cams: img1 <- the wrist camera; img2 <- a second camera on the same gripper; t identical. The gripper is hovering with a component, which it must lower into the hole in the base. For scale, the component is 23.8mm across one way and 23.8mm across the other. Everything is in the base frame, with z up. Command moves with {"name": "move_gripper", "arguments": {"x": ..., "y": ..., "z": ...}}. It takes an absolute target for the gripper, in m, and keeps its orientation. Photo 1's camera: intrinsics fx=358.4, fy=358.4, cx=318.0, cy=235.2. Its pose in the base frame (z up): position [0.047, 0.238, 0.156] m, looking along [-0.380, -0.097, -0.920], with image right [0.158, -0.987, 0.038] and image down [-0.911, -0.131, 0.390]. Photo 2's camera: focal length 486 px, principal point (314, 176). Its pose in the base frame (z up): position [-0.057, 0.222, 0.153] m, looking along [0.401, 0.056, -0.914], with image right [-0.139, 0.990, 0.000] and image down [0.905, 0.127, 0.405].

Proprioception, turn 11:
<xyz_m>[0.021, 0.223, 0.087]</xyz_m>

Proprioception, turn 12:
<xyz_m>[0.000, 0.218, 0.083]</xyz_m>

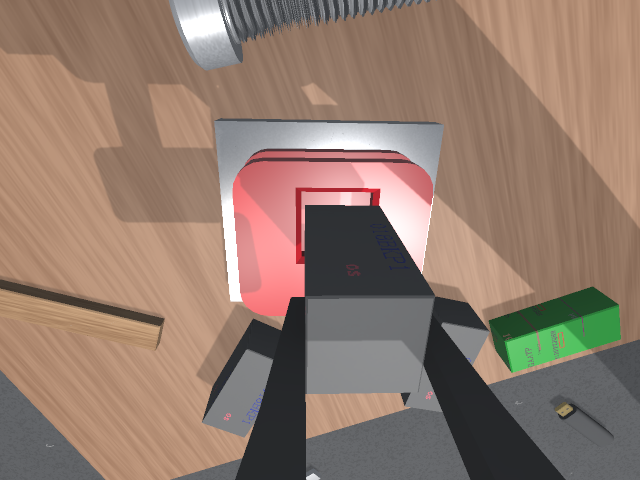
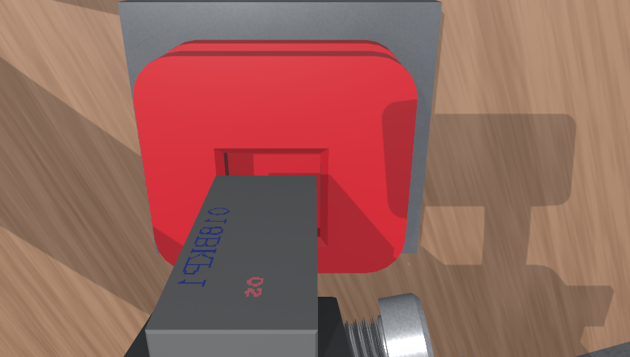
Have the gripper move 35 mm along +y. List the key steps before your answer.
Now at [0.000, 0.218, 0.083]
Move by [0.000, 0.035, 0.000]
x: 0.000 + 0.000 = 0.000
y: 0.218 + 0.035 = 0.253
z: 0.083 + 0.000 = 0.083
Final answer: {"name": "move_gripper", "arguments": {"x": 0.000, "y": 0.253, "z": 0.083}}

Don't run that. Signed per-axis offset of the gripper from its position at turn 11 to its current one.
[-0.021, -0.005, -0.004]

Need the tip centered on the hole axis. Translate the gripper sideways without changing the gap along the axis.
{"name": "move_gripper", "arguments": {"x": 0.000, "y": 0.218, "z": 0.083}}
